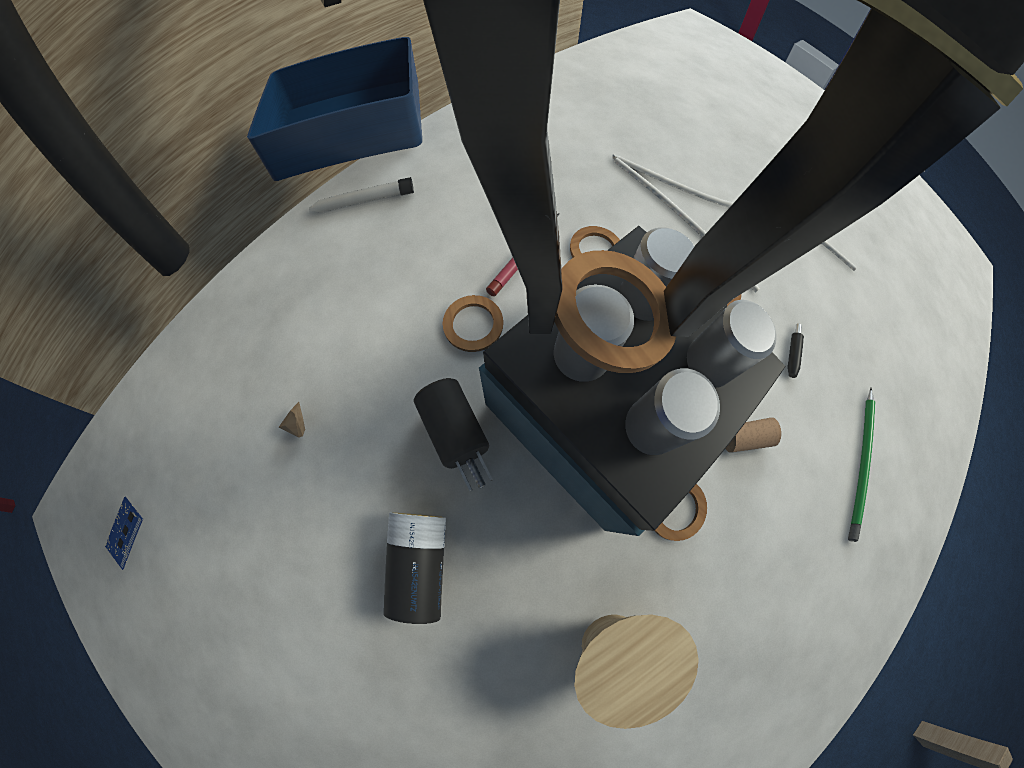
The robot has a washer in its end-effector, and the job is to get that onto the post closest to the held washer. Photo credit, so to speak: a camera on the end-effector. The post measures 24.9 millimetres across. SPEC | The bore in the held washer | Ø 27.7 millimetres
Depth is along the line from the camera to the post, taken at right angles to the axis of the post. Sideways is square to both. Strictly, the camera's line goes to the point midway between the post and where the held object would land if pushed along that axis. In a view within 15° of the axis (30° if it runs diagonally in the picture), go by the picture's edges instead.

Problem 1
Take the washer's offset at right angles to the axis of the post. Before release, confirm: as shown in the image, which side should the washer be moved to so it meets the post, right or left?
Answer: Left
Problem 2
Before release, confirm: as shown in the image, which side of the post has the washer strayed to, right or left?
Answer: Right
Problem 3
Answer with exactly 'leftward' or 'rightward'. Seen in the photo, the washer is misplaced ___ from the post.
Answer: rightward
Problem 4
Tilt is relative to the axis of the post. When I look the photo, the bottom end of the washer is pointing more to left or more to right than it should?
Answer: left
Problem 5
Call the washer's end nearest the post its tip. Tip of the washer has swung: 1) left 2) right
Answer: 1
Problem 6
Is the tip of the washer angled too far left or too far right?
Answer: Too far left
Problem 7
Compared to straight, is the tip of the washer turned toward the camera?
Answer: Yes
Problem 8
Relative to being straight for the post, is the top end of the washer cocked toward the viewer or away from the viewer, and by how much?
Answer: Away from the viewer, 7°
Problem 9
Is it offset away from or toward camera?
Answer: Toward
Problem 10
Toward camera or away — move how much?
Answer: 5.9 mm away from the camera.
